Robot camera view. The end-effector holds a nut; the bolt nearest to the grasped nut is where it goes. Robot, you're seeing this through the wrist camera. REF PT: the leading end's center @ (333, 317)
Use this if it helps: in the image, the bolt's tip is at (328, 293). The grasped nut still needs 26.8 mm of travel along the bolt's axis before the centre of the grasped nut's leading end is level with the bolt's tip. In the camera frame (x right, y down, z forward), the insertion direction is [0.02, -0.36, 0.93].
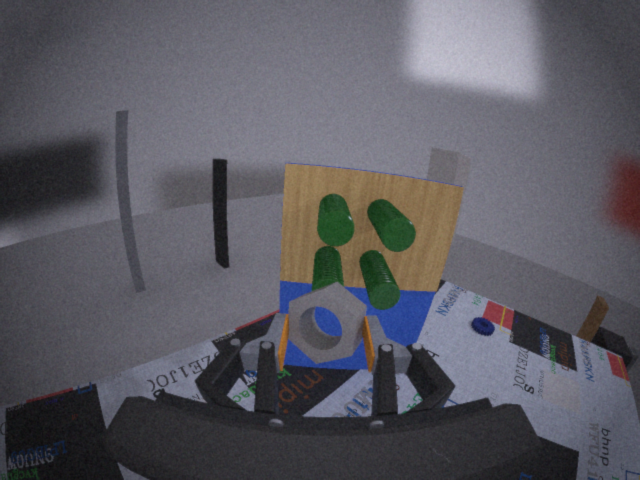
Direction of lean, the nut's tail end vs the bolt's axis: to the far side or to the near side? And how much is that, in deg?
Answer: Near side, 19 degrees
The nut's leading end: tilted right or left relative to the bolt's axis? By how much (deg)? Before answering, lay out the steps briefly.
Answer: Leading end at (333, 317)
20 mm back along its center line: (319, 328)
If it were straight, that would be at (334, 339)
The difference has a component of 14.0 px left
At about 1.89 px/mm, that's 14.0 / 1.89 = 7.4 mm
Its tail end leans asin(7.4 / 20) = 22° that way, so its leading end points right
=> Right, 22 degrees
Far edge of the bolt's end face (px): (328, 306)
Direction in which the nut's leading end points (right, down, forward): [0.40, -0.04, 0.91]
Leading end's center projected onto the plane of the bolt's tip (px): (332, 293)
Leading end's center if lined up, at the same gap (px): (328, 317)
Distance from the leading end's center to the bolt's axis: 3.0 mm
